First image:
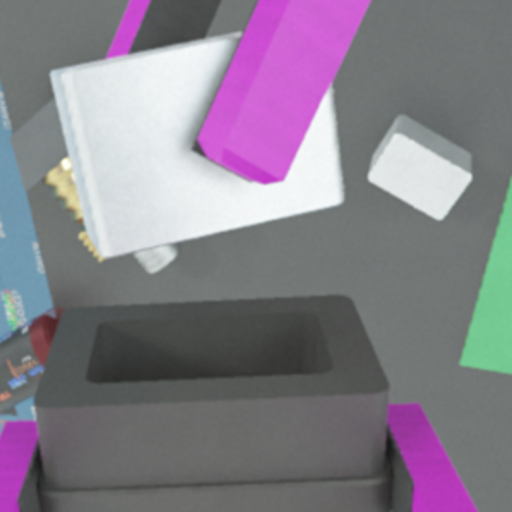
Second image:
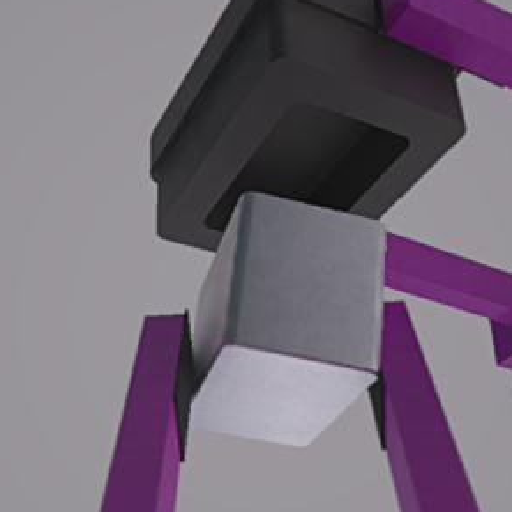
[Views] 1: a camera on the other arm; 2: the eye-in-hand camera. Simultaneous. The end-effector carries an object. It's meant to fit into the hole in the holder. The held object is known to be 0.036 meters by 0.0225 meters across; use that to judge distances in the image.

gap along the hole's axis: 18.5 mm
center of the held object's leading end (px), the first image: (209, 219)
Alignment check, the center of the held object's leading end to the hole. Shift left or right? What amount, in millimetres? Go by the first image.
left, 1.0 mm
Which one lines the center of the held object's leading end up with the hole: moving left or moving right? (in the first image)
left
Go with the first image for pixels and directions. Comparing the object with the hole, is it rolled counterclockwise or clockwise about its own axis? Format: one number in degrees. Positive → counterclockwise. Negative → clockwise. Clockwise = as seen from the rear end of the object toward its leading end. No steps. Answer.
+13
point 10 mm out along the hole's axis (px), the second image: (305, 231)
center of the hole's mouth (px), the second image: (301, 185)
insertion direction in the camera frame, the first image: [0.05, 0.87, 0.49]
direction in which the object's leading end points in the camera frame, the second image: [0.10, -0.89, 0.44]
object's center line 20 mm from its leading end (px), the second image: (273, 375)
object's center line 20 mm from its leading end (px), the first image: (185, 79)
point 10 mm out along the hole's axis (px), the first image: (205, 284)
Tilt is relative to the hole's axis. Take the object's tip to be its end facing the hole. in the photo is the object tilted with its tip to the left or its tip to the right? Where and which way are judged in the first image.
right
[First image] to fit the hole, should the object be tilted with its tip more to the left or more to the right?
left
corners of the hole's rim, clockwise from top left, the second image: (295, 97), (415, 140), (306, 254), (199, 226)
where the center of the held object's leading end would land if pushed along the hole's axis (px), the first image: (213, 331)
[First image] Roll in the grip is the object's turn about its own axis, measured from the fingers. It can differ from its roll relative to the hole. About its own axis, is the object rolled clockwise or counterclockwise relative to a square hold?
clockwise
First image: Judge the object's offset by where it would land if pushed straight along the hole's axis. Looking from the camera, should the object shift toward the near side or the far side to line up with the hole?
Near side
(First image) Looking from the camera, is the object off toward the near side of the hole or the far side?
Far side
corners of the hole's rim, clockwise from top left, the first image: (98, 321), (315, 310), (336, 372), (83, 384)
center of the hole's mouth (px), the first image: (207, 345)
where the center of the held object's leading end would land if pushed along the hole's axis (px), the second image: (278, 174)
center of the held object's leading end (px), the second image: (284, 262)
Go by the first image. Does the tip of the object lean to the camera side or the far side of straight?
It leans to the camera side, by 5°.
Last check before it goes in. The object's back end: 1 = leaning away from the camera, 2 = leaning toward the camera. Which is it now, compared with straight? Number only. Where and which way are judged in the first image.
1
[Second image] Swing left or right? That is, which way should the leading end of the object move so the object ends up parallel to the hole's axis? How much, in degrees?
left, 9 degrees
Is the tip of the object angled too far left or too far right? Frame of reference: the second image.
Too far right
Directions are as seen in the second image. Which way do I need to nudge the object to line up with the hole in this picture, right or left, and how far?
Right, 3.8 mm
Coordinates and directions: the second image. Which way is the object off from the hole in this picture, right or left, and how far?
Left, 3.8 mm
